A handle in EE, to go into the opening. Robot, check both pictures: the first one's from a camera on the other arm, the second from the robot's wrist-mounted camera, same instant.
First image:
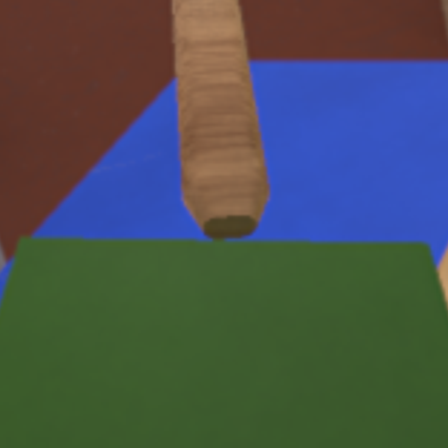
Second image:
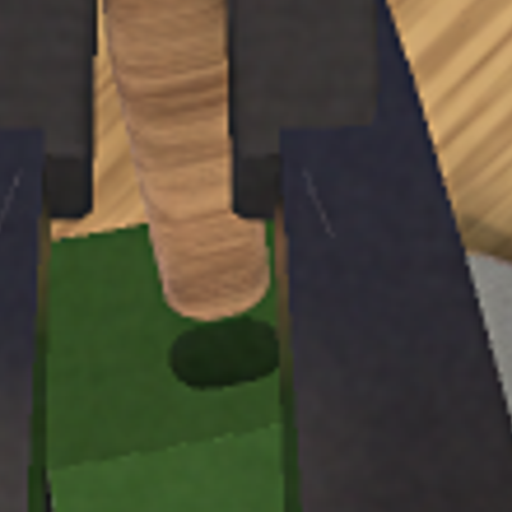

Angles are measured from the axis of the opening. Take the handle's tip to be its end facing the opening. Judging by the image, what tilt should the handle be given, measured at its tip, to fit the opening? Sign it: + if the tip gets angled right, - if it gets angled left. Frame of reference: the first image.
-5°
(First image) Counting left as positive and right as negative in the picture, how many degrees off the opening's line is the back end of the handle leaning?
5°
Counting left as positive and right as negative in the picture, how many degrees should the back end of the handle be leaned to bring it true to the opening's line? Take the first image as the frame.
-5°
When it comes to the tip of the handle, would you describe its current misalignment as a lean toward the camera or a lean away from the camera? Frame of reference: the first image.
Away
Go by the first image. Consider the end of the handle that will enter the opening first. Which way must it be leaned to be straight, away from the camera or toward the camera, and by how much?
Toward the camera, 8°
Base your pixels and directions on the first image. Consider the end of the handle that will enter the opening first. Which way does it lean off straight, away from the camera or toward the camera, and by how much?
Away from the camera, 8°
